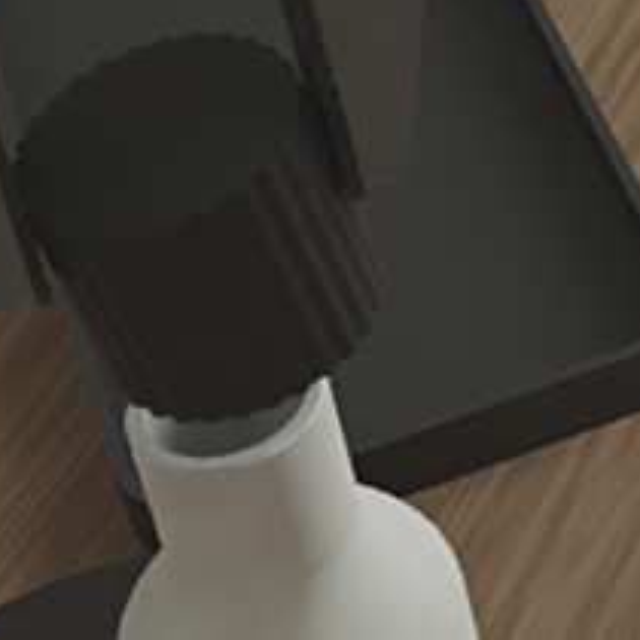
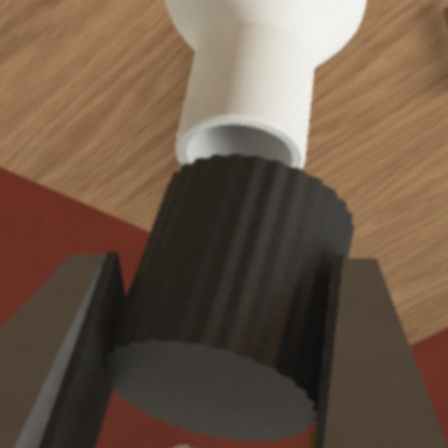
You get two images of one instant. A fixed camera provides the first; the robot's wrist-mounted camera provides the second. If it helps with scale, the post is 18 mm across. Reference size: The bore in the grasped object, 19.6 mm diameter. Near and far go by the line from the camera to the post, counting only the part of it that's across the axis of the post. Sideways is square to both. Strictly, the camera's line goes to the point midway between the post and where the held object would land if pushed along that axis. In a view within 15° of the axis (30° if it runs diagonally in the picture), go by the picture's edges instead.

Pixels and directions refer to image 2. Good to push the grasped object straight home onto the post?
No. Tilt the grasped object's tail end 8 degrees right, pivoting on its leading end. Shift the grasped object 4 mm left and 1 mm away from the camera. Then slide it straight on.

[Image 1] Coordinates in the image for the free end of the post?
(225, 399)

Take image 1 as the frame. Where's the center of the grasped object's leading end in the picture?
(248, 316)

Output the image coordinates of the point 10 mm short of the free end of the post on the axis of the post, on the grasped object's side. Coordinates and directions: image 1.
(202, 321)

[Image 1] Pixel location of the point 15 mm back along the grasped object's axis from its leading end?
(191, 203)

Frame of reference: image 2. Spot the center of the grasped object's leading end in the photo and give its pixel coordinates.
(260, 210)

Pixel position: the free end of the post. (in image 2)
(239, 156)

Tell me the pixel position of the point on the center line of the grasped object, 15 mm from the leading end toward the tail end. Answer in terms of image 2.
(229, 320)

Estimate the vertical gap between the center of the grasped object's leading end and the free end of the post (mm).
9

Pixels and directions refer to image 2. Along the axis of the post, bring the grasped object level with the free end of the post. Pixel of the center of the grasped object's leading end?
(267, 156)

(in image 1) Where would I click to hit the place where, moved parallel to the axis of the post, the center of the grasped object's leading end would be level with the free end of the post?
(267, 382)

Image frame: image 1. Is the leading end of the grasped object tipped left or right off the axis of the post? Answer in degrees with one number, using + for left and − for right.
-8

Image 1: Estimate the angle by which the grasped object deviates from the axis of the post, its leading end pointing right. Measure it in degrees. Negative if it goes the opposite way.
8
